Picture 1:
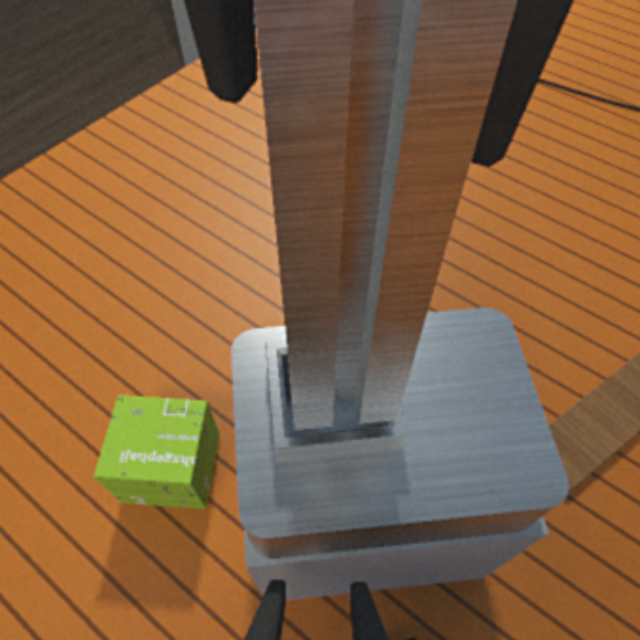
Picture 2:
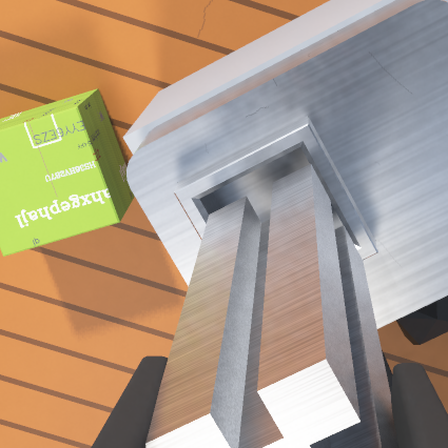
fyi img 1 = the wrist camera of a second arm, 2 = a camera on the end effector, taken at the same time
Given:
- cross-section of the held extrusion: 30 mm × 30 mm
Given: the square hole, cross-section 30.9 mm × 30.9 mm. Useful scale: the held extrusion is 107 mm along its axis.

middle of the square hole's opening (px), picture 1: (332, 385)
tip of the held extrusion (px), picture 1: (339, 382)
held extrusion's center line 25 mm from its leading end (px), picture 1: (342, 328)
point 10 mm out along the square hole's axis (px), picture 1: (333, 367)
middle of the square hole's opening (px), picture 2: (276, 223)
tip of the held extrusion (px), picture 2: (286, 237)
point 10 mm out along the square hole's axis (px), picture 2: (275, 235)
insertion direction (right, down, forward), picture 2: [0.02, -0.22, 0.97]
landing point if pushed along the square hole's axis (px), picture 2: (286, 229)
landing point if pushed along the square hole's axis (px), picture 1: (338, 393)

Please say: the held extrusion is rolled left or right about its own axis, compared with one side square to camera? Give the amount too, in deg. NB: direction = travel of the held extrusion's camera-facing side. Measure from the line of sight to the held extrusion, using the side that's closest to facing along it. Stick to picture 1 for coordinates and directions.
10° right

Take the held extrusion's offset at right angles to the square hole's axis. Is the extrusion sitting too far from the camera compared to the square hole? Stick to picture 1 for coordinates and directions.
No

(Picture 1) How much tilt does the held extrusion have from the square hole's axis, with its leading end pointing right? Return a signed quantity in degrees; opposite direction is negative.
0

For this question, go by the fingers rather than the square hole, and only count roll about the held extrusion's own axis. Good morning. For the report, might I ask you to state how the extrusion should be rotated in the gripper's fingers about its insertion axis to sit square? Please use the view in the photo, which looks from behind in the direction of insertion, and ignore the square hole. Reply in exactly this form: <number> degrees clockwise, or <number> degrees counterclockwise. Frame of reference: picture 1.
29 degrees clockwise

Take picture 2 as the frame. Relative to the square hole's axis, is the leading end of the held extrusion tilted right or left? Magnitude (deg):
0°
